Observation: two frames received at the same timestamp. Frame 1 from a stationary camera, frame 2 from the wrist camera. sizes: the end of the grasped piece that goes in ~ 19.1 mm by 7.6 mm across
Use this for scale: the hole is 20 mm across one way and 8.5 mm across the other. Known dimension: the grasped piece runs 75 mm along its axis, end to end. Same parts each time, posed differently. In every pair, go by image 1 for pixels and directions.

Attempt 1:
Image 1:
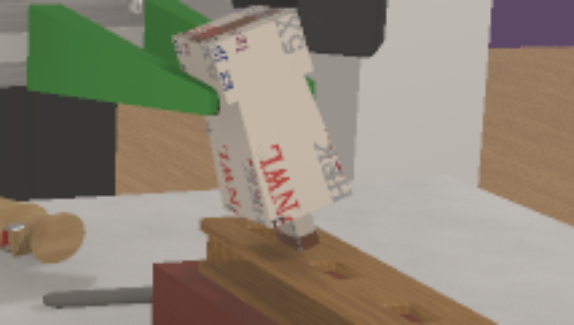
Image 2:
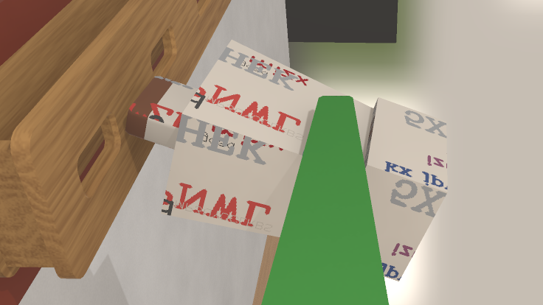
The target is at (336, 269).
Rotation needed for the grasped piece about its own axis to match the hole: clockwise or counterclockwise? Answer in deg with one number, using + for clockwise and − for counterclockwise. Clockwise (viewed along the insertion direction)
-0.1
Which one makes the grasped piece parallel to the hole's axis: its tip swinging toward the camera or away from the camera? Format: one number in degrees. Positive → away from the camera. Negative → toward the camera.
-5.0
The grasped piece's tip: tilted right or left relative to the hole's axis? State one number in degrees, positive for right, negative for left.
18.9
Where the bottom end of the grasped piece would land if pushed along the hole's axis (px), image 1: (299, 248)
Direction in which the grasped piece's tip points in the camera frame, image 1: [0.27, 0.91, 0.33]
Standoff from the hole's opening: 1.9 mm

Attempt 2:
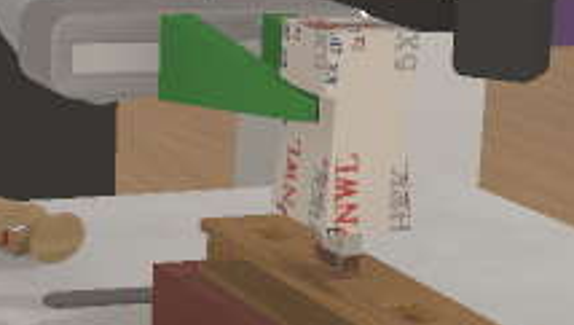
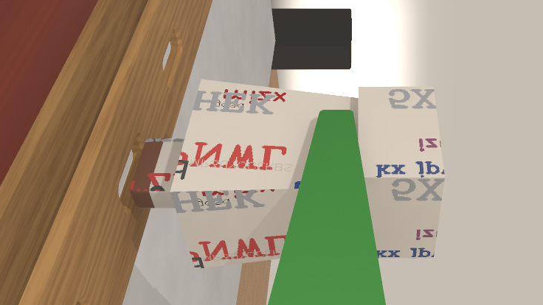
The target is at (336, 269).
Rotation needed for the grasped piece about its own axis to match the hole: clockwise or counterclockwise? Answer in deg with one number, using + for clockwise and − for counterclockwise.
0.0
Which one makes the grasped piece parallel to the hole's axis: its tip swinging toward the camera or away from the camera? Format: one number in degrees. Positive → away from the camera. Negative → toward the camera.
0.0
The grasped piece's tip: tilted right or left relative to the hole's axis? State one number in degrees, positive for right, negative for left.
0.0
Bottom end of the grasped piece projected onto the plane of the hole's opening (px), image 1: (336, 269)
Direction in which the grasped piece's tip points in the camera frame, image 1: [-0.06, 0.96, 0.26]
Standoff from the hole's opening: 2.1 mm
